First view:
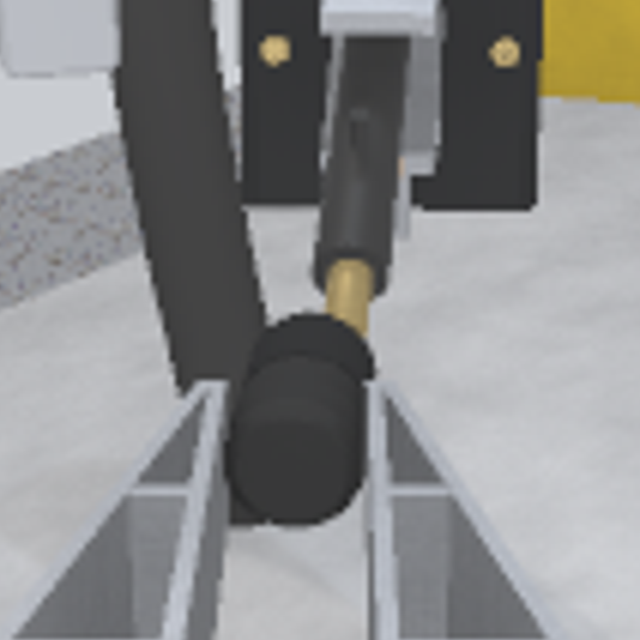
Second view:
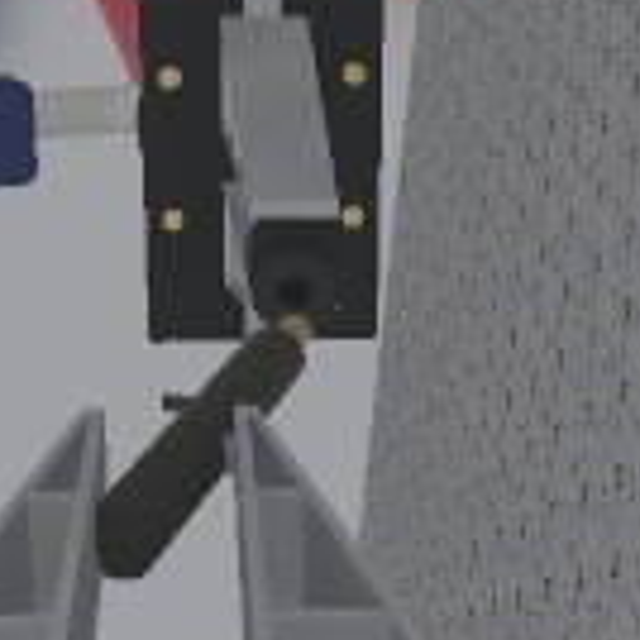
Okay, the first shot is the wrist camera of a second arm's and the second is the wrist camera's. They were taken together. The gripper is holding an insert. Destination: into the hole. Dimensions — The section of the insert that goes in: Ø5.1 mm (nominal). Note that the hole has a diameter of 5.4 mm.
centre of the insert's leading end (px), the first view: x=343, y=337
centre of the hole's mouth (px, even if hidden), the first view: x=312, y=370
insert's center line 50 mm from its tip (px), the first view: x=373, y=75
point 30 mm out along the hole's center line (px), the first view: x=332, y=274
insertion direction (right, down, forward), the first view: [-0.07, 0.34, -0.94]
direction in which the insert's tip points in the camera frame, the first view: [-0.08, 0.66, -0.74]
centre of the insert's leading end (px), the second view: x=296, y=329
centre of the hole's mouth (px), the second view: x=294, y=292
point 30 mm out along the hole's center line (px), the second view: x=310, y=369
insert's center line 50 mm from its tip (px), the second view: x=165, y=486
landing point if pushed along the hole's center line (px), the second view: x=292, y=309
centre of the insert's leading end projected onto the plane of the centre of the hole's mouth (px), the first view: x=338, y=367
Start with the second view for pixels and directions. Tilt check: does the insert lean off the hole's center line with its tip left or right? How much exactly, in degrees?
right, 22°
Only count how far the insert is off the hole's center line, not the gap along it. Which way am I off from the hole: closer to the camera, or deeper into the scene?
Deeper into the scene.
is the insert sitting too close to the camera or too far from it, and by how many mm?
too far from the camera, 3 mm
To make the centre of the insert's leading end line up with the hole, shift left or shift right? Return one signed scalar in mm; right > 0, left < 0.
1
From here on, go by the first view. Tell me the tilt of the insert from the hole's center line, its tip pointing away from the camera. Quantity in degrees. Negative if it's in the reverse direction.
22
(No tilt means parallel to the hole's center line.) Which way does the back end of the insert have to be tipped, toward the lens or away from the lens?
Away from the lens
